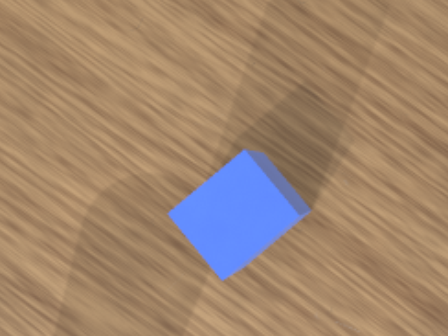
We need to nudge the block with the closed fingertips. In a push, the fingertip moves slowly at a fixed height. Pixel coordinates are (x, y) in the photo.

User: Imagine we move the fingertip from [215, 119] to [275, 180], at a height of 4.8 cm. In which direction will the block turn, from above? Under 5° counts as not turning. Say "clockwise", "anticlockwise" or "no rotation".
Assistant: clockwise
